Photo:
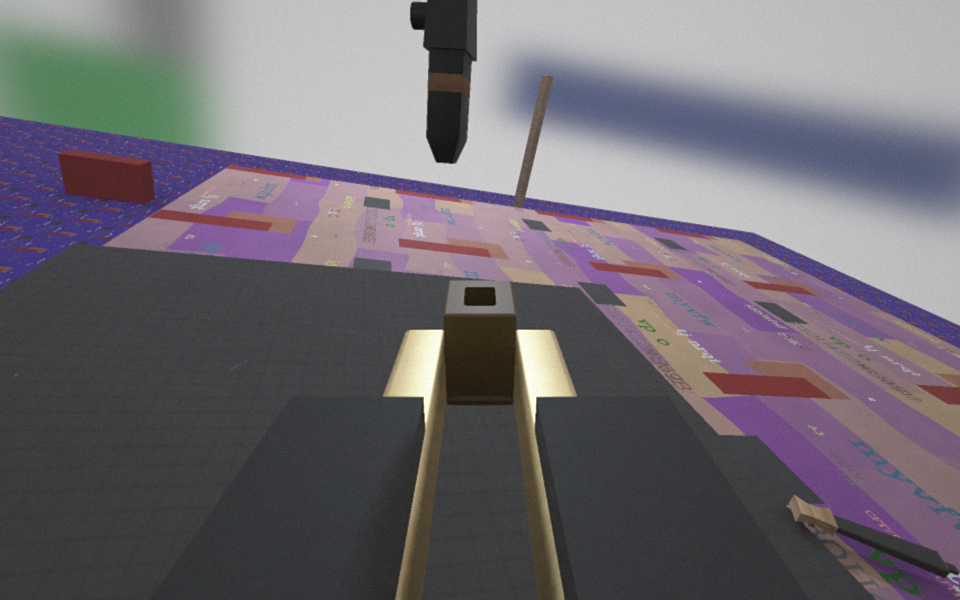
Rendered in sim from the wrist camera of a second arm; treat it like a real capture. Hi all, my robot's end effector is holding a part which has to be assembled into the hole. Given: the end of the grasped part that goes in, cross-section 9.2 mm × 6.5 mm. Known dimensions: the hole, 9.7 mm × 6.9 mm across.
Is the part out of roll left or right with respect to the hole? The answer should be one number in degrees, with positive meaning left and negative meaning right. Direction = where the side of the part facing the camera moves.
9
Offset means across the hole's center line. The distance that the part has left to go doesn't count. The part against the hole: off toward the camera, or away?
away
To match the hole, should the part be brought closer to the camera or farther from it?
Closer
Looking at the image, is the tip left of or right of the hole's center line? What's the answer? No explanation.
left
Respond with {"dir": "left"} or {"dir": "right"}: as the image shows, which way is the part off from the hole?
{"dir": "left"}
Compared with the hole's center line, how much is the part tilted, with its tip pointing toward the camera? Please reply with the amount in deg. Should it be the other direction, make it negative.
7
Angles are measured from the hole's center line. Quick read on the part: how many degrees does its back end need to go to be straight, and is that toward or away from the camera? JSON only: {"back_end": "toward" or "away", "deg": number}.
{"back_end": "toward", "deg": 7}
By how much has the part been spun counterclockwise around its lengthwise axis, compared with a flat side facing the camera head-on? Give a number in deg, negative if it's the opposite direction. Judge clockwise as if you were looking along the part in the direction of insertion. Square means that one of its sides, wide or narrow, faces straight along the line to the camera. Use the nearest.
-12
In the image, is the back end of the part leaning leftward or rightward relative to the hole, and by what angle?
Rightward, 4°
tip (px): (446, 163)
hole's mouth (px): (480, 295)
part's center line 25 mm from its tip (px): (453, 20)
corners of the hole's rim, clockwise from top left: (464, 286), (495, 286), (496, 305), (463, 305)
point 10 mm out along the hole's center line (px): (480, 252)
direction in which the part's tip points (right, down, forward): [-0.07, 0.94, 0.32]
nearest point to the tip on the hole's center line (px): (480, 166)
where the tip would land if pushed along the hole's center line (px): (450, 288)
